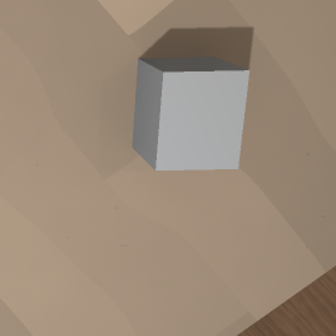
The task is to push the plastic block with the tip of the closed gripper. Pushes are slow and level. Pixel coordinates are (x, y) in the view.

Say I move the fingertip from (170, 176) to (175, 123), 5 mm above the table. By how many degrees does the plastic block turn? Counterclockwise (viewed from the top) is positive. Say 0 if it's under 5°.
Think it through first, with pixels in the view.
In the view, it goes mostly up.
The center of mass is at (186, 111). Projected to the push's height, it's at (175, 104).
The push's line passes through the center of mass.
Pushing up, through the center of mass, slides it with almost no turn.
Answer: 0
